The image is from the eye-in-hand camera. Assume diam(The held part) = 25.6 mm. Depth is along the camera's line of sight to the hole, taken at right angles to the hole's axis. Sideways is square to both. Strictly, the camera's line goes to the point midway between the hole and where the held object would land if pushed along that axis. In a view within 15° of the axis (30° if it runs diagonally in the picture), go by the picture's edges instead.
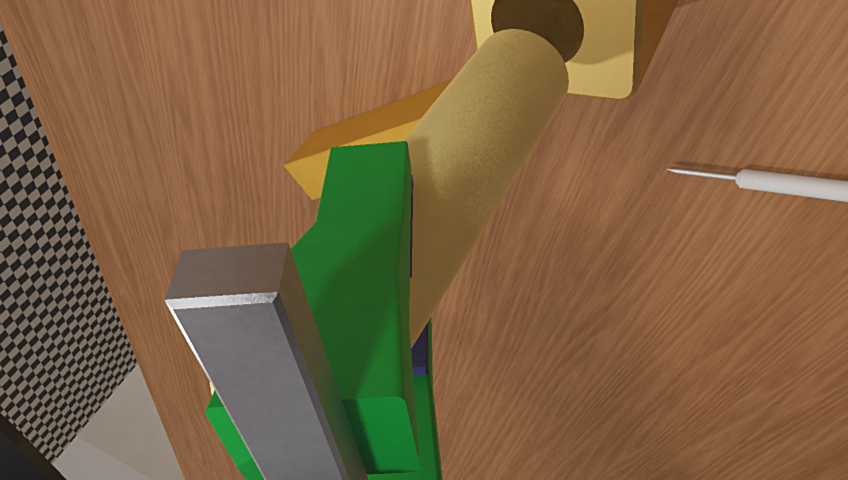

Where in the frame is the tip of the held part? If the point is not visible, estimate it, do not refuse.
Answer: [523, 70]
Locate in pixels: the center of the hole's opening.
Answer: [536, 25]
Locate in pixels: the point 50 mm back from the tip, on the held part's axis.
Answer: [439, 189]
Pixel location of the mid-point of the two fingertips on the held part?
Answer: [386, 232]
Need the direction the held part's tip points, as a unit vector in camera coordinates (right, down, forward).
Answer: [0.45, -0.66, 0.61]
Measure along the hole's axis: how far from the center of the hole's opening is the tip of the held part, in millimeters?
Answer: 18.1 mm
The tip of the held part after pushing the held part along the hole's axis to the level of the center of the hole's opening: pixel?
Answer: [546, 35]
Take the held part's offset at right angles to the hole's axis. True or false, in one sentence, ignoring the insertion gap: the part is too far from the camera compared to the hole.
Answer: True, it is too far from the camera.
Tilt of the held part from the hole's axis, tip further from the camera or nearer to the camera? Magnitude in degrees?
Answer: Further, 1°
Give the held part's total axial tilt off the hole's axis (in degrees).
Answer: 2°
